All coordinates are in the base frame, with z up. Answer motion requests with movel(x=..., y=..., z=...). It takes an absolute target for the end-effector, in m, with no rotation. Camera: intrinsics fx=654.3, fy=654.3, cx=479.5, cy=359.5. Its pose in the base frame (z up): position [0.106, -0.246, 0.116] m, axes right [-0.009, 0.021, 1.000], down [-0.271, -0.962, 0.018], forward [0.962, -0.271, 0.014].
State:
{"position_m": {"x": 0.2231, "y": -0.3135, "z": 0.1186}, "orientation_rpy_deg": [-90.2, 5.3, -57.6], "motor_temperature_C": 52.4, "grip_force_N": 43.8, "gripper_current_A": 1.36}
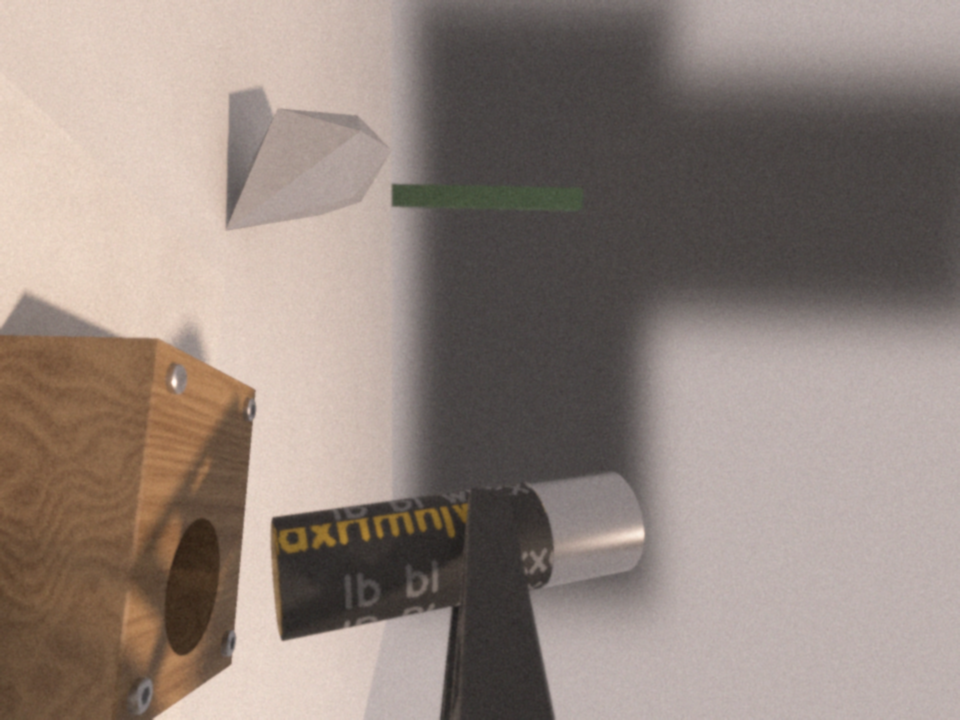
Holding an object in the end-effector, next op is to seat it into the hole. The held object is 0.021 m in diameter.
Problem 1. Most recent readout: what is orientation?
[-90.2, 5.3, -57.6]
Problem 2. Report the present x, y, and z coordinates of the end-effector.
{"x": 0.2231, "y": -0.3135, "z": 0.1186}
